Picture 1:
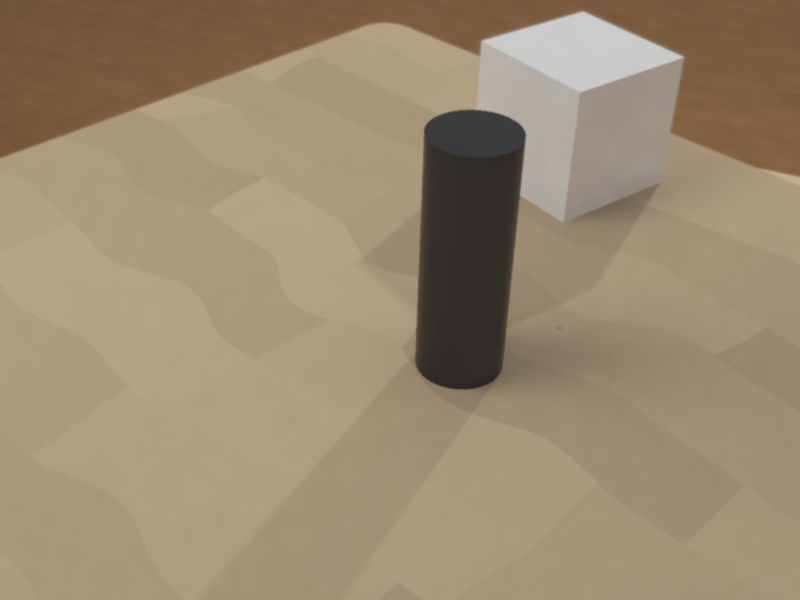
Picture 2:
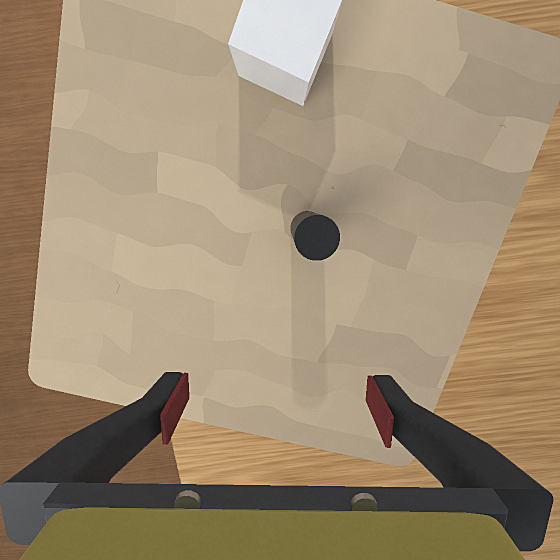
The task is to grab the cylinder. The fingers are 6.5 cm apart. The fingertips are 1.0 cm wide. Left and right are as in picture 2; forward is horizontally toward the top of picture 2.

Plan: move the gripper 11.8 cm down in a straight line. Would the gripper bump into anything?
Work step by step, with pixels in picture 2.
Path of the gripper's tip: (277, 386) to (279, 297)
Height above the table: 20.2 cm to 8.4 cm
Nothing is in the way.
Answer: No
